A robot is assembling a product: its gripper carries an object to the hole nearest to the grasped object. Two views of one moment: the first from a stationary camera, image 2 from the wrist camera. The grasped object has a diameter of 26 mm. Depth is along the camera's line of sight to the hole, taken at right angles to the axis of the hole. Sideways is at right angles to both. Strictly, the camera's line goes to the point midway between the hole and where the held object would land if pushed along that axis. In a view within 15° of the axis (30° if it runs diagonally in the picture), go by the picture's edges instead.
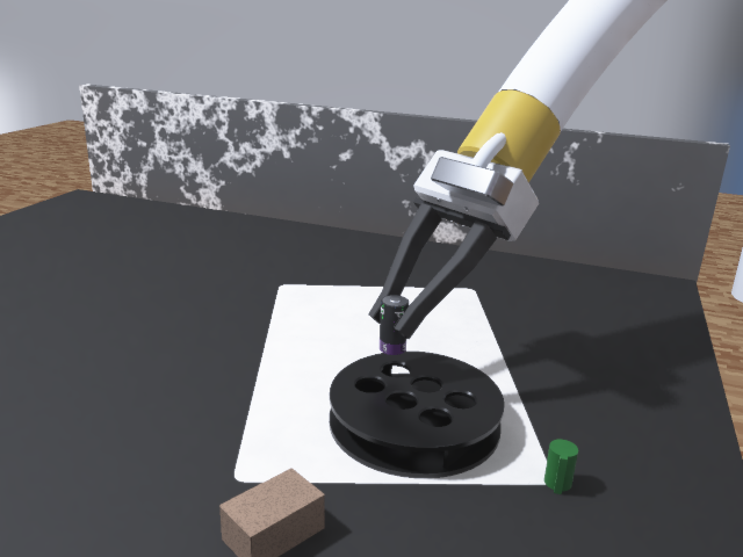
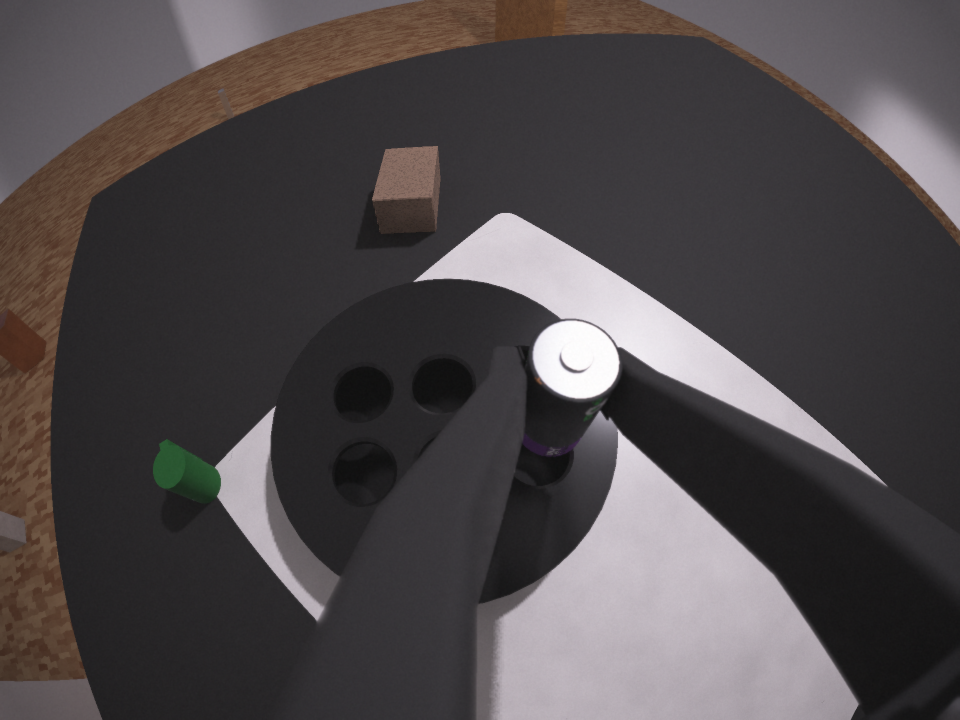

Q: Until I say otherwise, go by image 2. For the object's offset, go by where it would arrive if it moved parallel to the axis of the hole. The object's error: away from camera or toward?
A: Away from the camera.

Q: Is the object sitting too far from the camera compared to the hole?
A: Yes

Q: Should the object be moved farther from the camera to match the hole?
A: No
